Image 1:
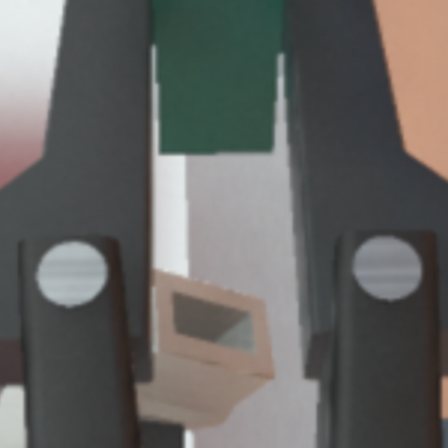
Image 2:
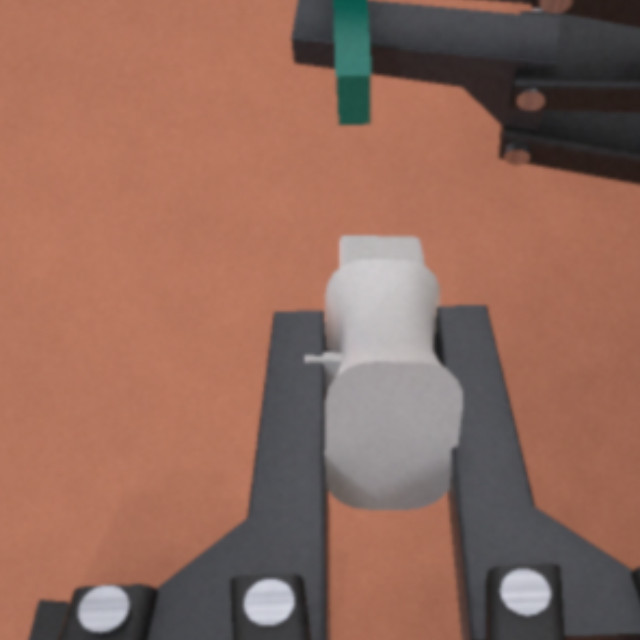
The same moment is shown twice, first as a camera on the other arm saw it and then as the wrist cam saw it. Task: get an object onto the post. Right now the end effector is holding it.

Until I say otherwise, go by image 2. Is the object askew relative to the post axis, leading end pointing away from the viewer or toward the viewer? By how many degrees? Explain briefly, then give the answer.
If it were straight, the object would be seen about 63° from end-on
It's seen about 28° from end-on
Its tail end leans 63 - 28 = 35° toward the viewer, so its leading end points away from the viewer
So: Away, 35°
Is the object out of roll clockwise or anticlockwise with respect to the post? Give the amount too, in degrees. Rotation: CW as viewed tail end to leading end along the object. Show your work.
Across its leading end, its midline runs from (338, 291) to (416, 292)
Matched to the post, that would run from (338, 293) to (416, 290)
So it's rolled about 4° clockwise
So: Clockwise, 4°
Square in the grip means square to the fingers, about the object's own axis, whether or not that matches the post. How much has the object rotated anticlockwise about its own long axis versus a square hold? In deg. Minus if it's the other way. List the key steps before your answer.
Across its leading end, its midline runs from (338, 291) to (416, 292)
Square in the fingers, that would run from (338, 293) to (416, 290)
So it's rolled about 4° clockwise
So: -4
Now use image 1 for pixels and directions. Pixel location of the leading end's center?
(214, 322)
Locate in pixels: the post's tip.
(215, 134)
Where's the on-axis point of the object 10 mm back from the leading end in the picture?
(165, 361)
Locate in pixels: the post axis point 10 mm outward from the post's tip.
(214, 196)
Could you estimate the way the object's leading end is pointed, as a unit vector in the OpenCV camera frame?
[0.58, -0.58, -0.57]
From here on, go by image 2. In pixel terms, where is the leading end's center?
(377, 291)
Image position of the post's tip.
(354, 101)
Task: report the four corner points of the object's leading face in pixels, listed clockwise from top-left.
(340, 234), (420, 236), (411, 344), (337, 343)
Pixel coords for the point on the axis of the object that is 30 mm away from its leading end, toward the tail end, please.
(390, 423)
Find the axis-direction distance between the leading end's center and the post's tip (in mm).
30.8 mm
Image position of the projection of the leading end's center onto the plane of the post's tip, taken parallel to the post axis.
(368, 101)
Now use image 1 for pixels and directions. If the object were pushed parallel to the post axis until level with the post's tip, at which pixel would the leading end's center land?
(216, 151)
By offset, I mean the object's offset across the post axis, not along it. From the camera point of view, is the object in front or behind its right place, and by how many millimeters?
In front, 2.1 mm
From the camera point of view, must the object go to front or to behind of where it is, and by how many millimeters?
To behind, 2.1 mm
